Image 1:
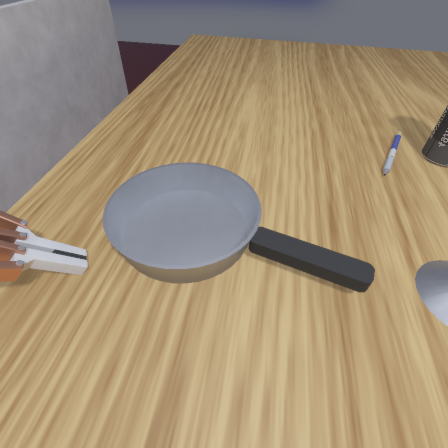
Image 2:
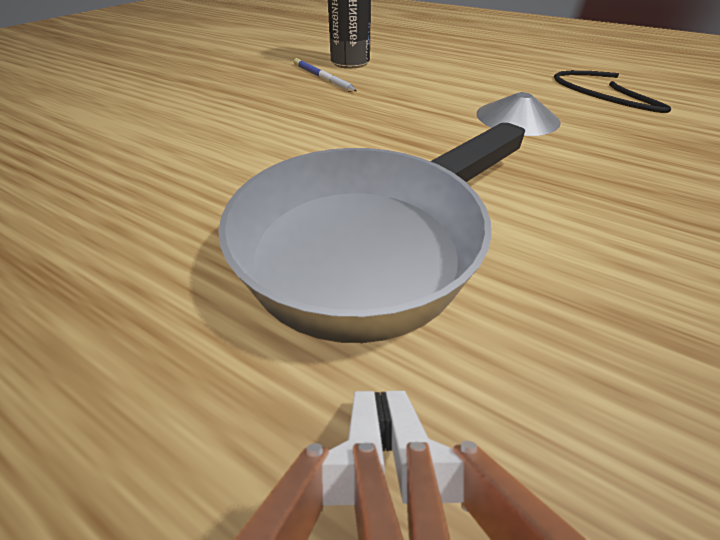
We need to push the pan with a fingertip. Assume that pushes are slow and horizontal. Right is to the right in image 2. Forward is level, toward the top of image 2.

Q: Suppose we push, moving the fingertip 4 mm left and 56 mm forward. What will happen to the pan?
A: It slides along with almost no turn.
